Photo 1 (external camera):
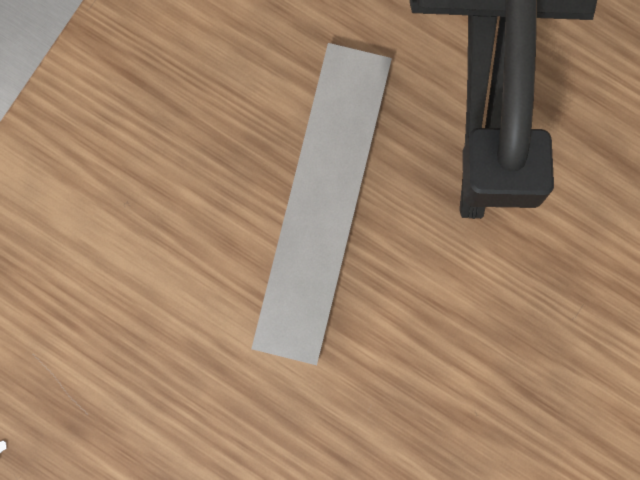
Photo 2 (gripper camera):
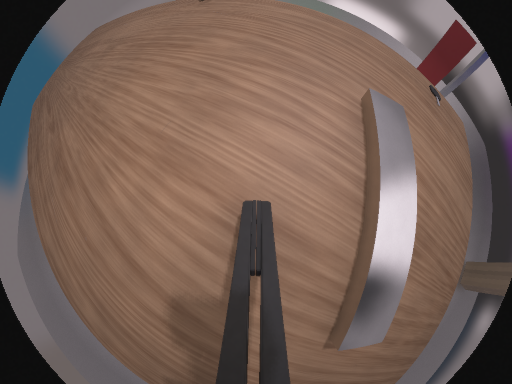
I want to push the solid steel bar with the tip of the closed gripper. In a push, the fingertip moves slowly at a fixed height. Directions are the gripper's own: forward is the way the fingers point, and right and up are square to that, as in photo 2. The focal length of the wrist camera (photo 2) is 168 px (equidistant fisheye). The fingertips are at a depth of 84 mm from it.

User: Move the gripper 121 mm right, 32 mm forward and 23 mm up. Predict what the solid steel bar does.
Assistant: It slides, and turns clockwise by about 30° (seen from above).

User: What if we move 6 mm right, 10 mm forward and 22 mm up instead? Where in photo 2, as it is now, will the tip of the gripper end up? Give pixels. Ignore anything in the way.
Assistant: (271, 156)

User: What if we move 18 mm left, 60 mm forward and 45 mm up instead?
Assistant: (231, 90)
